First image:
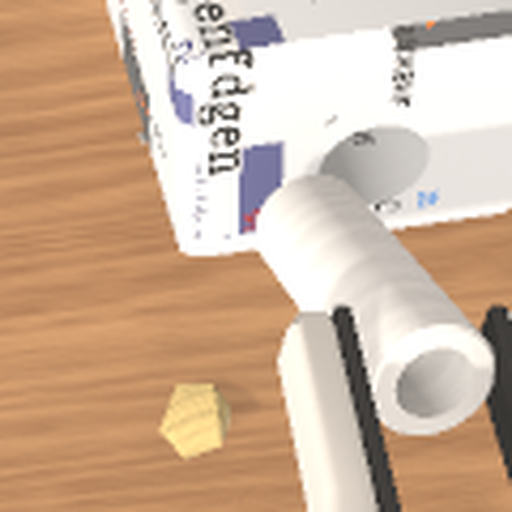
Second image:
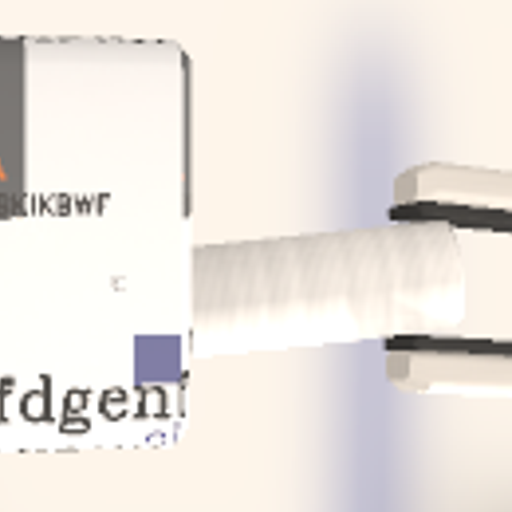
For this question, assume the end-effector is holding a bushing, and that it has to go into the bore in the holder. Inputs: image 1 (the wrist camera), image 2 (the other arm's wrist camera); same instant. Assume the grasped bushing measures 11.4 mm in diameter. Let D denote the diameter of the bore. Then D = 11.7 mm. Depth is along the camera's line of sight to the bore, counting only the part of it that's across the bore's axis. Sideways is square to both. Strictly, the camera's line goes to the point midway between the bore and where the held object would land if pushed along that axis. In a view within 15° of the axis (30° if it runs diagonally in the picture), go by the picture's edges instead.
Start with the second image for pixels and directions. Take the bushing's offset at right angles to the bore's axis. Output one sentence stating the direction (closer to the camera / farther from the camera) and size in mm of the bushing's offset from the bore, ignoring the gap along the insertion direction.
The bushing is 1.3 mm farther from the camera.
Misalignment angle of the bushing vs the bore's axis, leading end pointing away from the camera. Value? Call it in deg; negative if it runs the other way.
17.1
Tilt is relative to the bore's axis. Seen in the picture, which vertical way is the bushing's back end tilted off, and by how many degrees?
Up, 5.1°
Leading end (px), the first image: x=308, y=224
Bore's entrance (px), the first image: x=373, y=166
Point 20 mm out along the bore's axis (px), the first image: x=439, y=315
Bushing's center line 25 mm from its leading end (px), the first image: x=419, y=363
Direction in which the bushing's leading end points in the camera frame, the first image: [-0.15, -0.39, 0.91]
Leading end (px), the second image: x=188, y=302
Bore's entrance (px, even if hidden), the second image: x=138, y=221
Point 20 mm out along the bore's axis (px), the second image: x=318, y=220
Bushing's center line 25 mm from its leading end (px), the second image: x=424, y=277
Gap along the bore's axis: 5.7 mm
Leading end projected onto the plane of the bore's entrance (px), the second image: x=135, y=303
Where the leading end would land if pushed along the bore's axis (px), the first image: x=293, y=183
